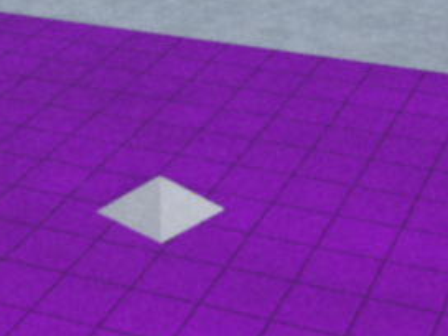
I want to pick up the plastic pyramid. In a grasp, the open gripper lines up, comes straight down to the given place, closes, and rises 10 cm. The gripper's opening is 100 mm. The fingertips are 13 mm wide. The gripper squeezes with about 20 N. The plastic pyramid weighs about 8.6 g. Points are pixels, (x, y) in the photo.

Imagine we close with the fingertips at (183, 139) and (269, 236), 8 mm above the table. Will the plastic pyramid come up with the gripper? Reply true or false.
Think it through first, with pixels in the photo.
Way in: clear.
Between the pads: nothing. They close 6 mm short of it.
Answer: false
